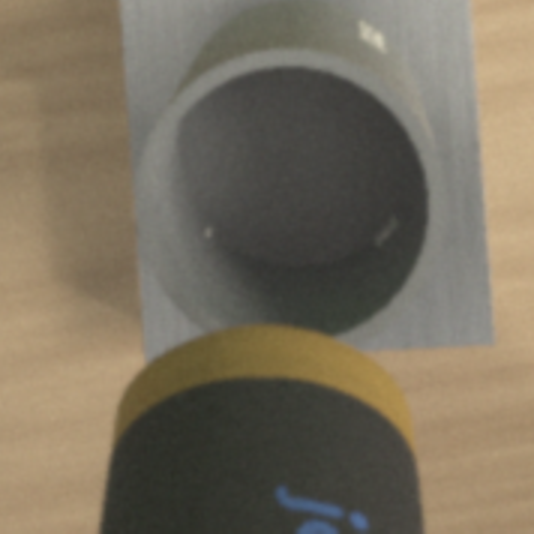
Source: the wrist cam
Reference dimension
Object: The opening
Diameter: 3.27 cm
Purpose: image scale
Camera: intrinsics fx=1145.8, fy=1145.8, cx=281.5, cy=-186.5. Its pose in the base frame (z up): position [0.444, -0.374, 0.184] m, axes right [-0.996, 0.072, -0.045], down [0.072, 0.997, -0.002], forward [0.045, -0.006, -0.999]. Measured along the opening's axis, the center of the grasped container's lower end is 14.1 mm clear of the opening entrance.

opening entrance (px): [290, 204]
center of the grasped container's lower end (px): [263, 414]
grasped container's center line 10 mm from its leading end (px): [262, 507]
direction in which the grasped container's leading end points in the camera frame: [0.00, -0.43, 0.90]
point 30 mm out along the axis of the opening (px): [277, 315]
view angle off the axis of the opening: 19 deg
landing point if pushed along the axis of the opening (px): [271, 352]
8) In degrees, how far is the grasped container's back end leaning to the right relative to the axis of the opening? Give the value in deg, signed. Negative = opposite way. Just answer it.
+5
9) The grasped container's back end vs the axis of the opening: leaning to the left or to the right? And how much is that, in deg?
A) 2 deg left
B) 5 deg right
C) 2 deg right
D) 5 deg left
B
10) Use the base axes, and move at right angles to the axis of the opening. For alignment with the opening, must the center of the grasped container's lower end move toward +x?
no
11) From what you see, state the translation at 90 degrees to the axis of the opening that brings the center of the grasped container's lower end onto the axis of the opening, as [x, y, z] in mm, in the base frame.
[-3.5, -17.2, 0.0]
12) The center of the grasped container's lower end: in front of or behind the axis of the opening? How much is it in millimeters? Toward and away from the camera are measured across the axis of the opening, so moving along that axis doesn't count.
17.5 mm behind
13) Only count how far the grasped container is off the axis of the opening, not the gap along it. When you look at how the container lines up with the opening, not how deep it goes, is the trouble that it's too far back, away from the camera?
Yes
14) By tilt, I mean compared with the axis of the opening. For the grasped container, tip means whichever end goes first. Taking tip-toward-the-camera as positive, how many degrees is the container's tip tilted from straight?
25 degrees
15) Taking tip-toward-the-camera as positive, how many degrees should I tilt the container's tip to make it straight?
-25 degrees
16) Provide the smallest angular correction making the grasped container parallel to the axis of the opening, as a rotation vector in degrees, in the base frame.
[26, 1, 0]
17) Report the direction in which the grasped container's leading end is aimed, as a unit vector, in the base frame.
[0.01, -0.43, -0.90]
